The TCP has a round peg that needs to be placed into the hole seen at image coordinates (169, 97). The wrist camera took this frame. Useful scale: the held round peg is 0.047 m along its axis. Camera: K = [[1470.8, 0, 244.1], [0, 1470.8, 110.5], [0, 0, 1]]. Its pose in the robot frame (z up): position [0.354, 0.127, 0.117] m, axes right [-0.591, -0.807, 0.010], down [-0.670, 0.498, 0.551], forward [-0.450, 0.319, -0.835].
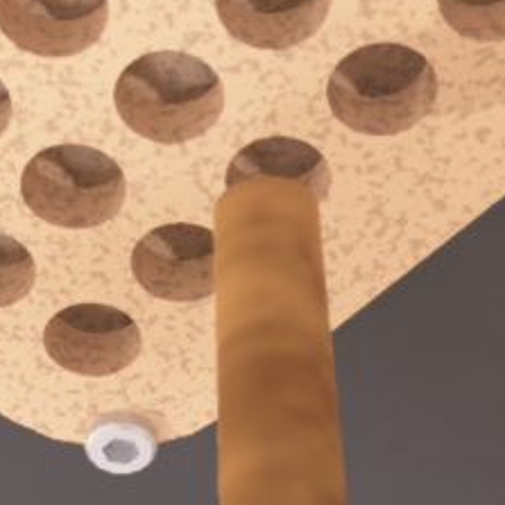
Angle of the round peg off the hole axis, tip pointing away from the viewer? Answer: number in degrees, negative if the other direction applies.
-10

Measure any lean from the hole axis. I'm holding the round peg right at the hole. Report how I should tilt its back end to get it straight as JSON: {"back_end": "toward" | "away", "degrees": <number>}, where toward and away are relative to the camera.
{"back_end": "toward", "degrees": 10}
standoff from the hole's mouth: 12 mm

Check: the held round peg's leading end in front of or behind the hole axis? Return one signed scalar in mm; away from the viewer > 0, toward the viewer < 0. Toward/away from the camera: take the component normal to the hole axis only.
3

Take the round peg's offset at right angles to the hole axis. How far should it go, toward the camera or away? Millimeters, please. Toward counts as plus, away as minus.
+3 mm
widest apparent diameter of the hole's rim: 111 px
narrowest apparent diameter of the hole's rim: 93 px
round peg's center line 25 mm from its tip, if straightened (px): (274, 450)

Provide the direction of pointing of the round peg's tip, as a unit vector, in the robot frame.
[0.15, -0.08, -0.99]
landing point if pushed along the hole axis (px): (262, 124)
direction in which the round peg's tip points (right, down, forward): [-0.03, -0.68, 0.73]
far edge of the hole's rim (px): (169, 143)
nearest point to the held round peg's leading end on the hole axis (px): (164, 180)
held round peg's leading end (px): (265, 208)

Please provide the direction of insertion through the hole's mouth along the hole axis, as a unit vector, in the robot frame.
[0.00, 0.00, -1.00]
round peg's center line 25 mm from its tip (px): (282, 492)

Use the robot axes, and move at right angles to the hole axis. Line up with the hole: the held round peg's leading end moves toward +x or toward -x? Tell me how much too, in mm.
+x, 7 mm
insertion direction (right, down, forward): [-0.01, -0.55, 0.83]
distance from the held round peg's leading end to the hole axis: 8 mm
